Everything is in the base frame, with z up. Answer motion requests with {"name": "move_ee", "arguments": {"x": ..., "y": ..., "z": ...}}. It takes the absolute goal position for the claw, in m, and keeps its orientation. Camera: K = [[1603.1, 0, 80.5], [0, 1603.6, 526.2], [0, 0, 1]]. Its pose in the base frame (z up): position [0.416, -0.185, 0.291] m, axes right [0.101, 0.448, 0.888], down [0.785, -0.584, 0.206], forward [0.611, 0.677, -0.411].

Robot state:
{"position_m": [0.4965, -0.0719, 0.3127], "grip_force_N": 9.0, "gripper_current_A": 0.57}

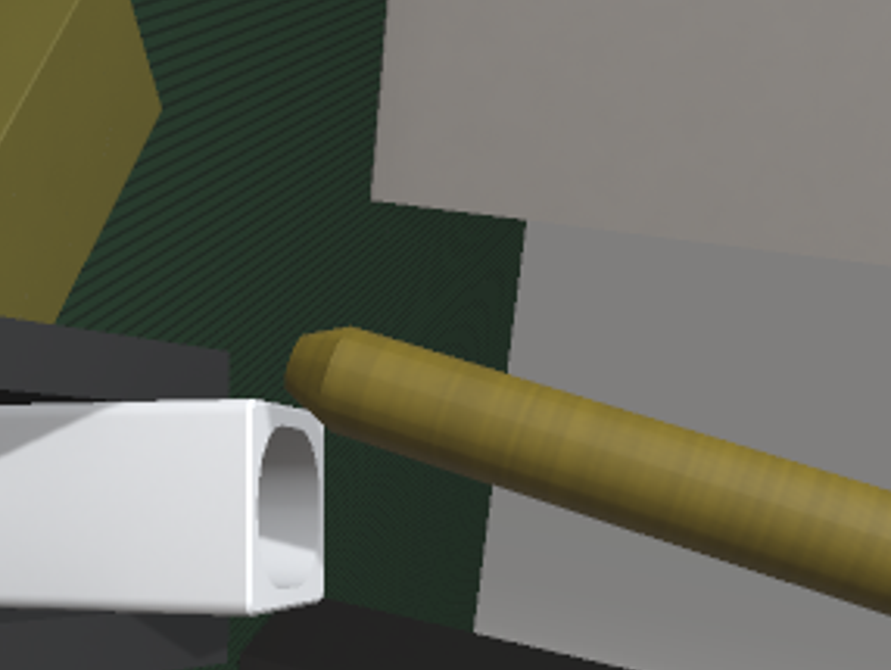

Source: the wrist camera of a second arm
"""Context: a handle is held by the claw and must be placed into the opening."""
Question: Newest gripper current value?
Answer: 0.57 A
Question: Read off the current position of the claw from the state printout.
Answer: [0.4965, -0.0719, 0.3127]
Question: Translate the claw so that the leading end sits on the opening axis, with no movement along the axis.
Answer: {"name": "move_ee", "arguments": {"x": 0.5110, "y": -0.0724, "z": 0.3149}}
